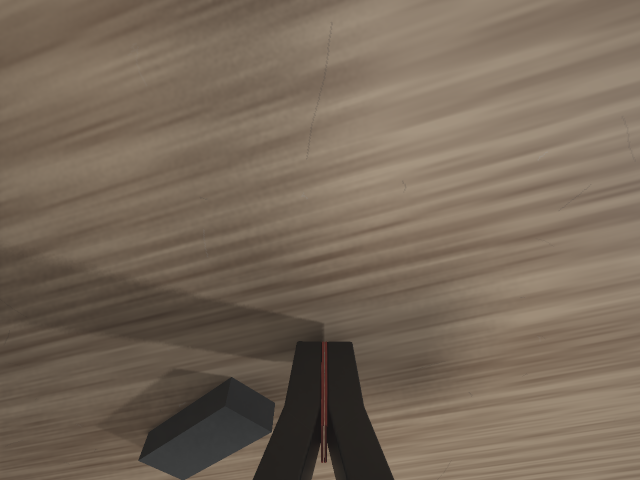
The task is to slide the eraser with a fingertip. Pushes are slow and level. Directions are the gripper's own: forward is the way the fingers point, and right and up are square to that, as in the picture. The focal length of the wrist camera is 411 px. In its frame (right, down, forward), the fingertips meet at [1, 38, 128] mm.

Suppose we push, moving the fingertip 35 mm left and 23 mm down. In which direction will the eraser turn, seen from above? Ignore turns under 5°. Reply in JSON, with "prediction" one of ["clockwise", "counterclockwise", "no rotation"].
{"prediction": "counterclockwise"}
